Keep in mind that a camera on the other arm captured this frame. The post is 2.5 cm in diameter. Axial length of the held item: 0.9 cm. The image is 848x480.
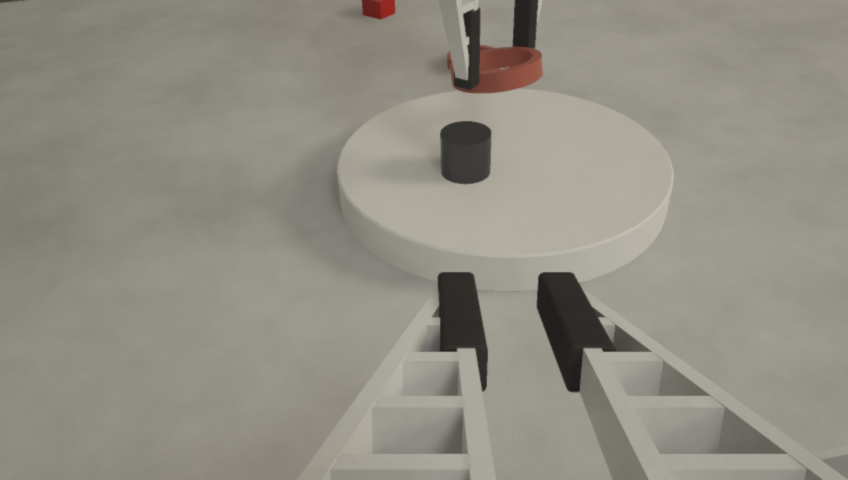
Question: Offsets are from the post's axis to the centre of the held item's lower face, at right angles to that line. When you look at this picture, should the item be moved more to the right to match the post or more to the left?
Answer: left

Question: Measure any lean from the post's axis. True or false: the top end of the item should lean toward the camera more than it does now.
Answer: True

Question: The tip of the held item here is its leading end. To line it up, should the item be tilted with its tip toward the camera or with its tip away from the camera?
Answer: Tilt it 6° with its tip away from the camera.

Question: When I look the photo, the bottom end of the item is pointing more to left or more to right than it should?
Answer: right

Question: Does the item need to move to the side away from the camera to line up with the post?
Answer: Yes

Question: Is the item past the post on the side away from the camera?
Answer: No

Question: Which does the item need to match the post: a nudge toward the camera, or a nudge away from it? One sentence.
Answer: It needs a nudge away from the camera.
